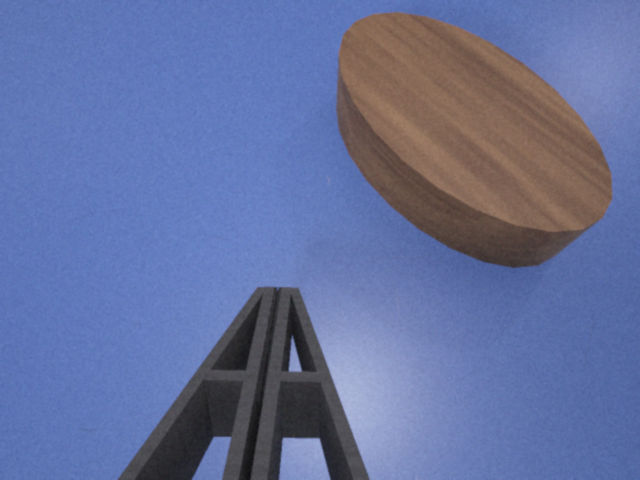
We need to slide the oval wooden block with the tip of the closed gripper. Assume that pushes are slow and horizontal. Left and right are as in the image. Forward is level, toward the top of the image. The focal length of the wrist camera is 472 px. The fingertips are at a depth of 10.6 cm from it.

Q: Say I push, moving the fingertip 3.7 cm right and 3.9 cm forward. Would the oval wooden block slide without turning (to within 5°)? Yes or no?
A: Yes

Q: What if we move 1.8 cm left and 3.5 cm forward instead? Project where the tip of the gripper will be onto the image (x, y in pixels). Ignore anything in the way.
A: [211, 174]

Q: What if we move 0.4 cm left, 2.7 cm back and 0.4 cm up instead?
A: [251, 435]

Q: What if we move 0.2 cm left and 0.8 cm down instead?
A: [271, 316]
